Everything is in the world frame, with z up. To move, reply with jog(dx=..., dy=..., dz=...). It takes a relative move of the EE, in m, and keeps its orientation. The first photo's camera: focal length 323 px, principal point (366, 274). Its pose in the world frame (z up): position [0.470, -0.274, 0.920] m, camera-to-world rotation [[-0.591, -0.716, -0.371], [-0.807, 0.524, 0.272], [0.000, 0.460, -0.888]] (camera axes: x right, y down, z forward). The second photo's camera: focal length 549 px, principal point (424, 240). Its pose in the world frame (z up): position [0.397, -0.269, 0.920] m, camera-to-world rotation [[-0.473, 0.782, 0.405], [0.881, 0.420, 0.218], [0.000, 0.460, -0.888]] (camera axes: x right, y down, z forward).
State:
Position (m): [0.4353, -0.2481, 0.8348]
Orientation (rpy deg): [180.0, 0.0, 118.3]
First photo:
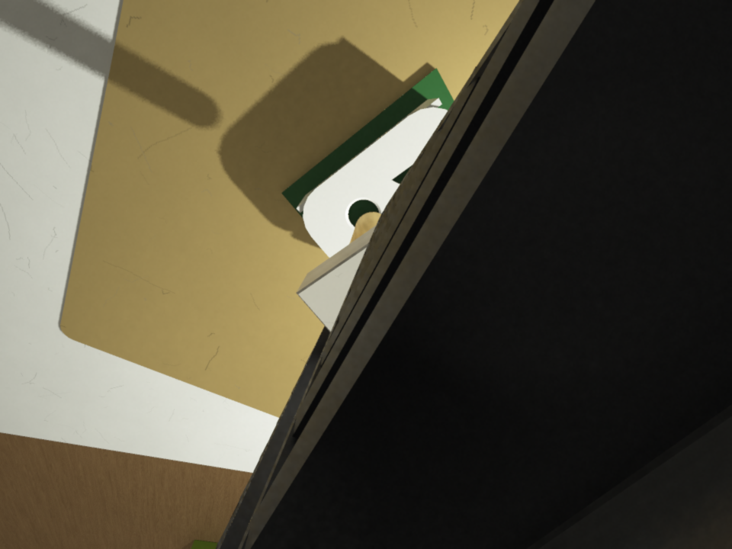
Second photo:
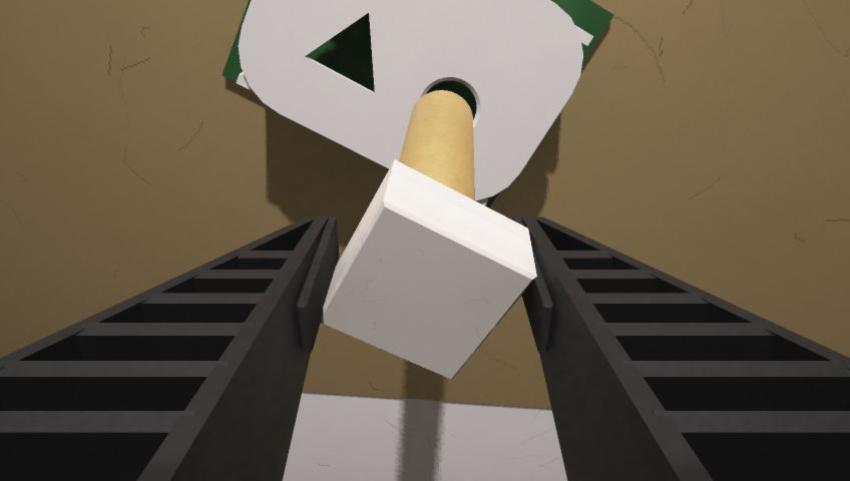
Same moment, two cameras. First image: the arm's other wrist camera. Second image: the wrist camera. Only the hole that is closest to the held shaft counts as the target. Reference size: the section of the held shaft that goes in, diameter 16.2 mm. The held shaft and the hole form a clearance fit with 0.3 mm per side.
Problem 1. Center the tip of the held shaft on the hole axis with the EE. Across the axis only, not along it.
jog(dx=0.0018, dy=0.0043, dz=0.0000)
